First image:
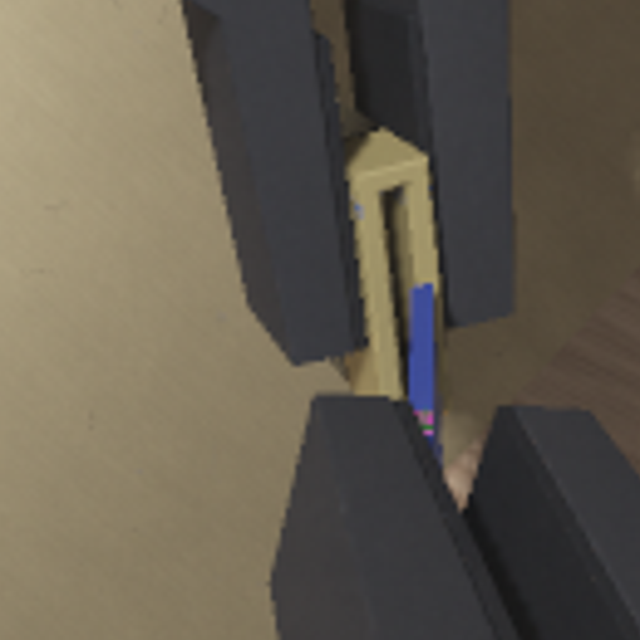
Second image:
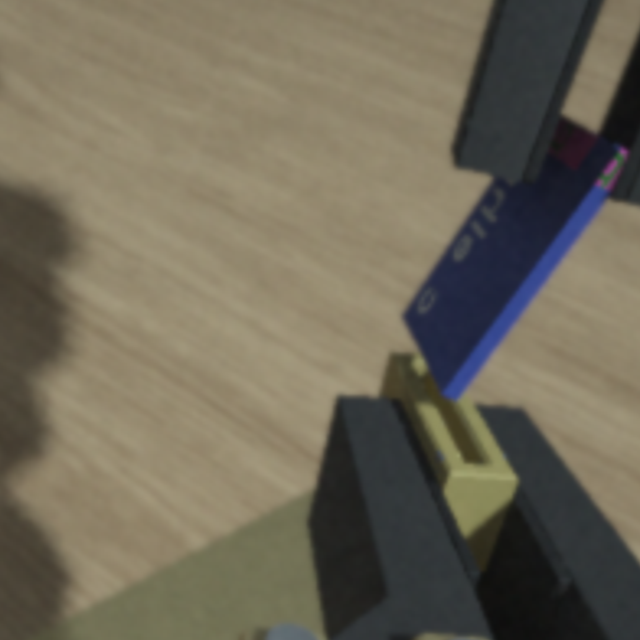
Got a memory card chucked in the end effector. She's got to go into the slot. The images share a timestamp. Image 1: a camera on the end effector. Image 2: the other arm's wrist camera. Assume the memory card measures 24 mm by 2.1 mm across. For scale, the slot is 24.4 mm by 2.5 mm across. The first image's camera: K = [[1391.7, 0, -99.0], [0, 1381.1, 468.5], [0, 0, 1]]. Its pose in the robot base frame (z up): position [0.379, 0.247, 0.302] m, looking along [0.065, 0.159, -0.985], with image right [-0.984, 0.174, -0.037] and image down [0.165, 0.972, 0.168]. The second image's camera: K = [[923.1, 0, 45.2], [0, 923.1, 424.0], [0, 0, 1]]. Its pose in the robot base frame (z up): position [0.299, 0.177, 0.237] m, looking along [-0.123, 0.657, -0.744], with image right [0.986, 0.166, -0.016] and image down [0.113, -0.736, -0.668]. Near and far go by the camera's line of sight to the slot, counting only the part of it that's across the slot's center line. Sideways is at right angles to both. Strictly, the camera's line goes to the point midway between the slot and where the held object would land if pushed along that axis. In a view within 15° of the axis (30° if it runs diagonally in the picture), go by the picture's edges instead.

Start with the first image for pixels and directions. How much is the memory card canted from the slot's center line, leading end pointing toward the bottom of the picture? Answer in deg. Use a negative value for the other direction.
-6
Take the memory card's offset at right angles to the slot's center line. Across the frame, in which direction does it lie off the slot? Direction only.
right
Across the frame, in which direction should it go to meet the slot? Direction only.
left
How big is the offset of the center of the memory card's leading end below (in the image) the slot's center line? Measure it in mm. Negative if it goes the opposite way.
9
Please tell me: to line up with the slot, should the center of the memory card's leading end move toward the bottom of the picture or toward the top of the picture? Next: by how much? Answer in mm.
up, 9 mm
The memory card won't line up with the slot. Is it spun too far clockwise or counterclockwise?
It's spun 2° too far clockwise.
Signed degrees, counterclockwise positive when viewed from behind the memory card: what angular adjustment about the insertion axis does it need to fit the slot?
+2
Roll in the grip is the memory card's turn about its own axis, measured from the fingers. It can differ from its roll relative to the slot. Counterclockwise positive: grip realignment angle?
-15°
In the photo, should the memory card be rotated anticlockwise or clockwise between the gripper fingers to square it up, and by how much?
It should be rotated 15° clockwise between the fingers.
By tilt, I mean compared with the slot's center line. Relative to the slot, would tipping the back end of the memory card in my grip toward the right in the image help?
Yes
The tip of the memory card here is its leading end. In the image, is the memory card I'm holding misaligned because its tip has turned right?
Yes
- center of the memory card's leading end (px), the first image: (428, 386)
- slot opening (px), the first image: (406, 299)
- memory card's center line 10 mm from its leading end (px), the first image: (428, 430)
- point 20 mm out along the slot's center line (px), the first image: (479, 368)
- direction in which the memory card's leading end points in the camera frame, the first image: [0.31, -0.50, 0.81]
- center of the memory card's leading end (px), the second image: (425, 356)
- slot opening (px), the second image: (447, 407)
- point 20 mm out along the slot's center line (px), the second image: (494, 255)
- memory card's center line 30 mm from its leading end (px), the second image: (574, 144)
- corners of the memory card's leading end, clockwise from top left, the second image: (399, 317), (412, 322), (456, 402), (441, 395)
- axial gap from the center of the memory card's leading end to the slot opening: 2 mm
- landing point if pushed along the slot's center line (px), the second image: (422, 369)
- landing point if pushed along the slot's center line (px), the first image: (422, 379)
